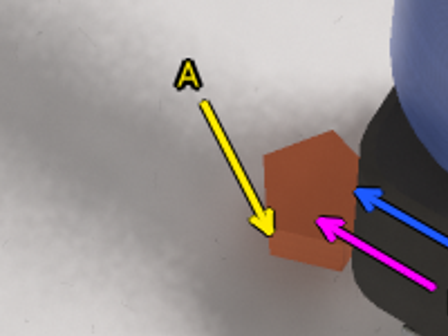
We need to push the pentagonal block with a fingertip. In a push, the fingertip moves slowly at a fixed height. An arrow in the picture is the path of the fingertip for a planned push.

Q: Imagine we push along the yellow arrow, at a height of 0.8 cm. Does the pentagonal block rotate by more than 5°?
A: Yes.
